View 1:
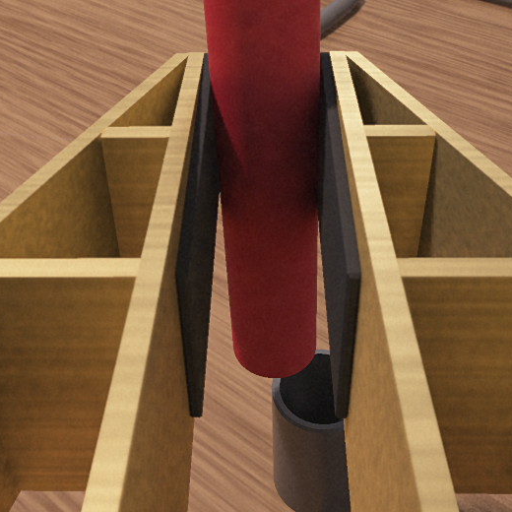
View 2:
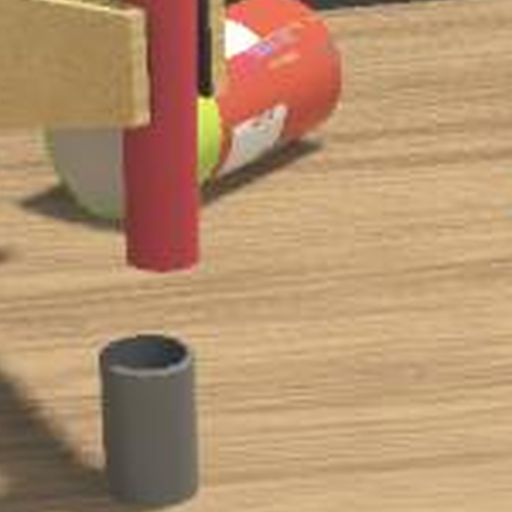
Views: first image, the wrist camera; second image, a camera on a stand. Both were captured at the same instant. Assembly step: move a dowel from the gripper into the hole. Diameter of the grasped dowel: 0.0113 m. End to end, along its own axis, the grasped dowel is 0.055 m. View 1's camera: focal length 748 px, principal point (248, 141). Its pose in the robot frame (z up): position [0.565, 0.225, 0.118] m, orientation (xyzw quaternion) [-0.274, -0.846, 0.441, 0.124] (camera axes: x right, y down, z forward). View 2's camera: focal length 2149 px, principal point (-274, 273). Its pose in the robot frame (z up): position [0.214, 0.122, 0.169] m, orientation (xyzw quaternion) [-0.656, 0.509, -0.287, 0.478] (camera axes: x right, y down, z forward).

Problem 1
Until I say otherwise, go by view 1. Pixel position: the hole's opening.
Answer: (321, 387)
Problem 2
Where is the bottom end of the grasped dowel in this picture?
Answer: (274, 343)
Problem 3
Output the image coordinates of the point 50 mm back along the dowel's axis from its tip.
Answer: (262, 6)
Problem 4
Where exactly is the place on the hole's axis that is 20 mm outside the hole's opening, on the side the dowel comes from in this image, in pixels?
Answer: (325, 294)
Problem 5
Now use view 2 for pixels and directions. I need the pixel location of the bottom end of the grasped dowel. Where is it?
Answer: (162, 258)
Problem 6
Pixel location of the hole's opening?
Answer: (146, 353)
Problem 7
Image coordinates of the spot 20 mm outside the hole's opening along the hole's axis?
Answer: (142, 234)
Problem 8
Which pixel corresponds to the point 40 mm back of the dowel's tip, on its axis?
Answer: (156, 10)
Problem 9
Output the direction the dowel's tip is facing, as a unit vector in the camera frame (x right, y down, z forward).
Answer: [0.10, 0.92, 0.37]
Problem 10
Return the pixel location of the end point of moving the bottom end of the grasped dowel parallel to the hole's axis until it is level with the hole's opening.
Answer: (165, 335)
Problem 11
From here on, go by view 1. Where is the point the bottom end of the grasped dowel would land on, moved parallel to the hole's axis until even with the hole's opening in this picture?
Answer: (275, 402)
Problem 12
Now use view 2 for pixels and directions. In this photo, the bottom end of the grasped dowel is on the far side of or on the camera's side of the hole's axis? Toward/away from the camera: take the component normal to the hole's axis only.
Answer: far side
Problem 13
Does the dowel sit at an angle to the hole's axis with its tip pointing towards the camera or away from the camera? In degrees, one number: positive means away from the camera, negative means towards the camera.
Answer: -1
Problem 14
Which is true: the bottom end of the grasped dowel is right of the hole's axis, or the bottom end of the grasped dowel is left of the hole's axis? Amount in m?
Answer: right, 0.0030 m
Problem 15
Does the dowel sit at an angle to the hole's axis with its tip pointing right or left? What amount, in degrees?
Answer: left, 1°
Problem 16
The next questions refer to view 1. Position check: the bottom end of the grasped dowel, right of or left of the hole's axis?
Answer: left
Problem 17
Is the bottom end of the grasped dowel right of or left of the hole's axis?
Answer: left
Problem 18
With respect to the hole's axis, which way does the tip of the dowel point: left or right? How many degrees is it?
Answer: right, 1°
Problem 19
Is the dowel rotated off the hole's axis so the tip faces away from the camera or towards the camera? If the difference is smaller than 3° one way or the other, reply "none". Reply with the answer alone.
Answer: none
